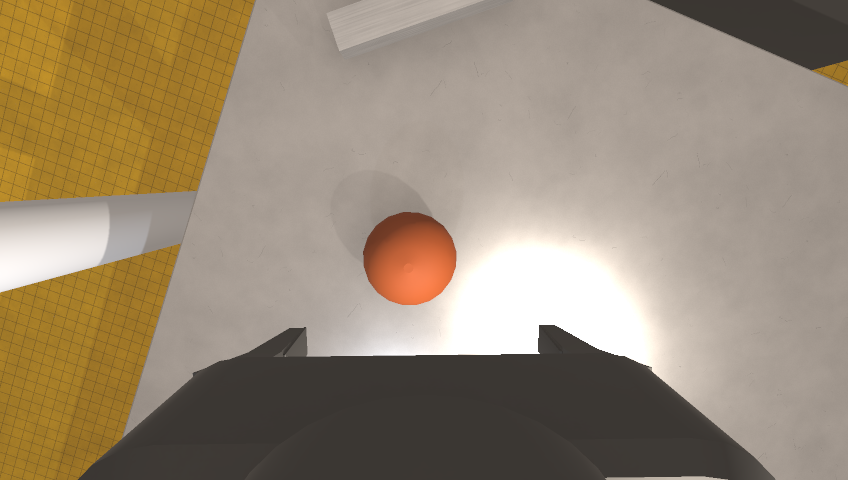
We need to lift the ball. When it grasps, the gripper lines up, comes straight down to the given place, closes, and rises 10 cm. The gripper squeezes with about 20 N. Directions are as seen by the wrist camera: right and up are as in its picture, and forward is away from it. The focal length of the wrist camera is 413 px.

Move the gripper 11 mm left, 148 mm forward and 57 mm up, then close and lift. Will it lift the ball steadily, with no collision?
No.

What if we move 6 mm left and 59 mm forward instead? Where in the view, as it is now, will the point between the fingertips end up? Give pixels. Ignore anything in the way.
(411, 313)

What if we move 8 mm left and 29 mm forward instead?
(405, 324)
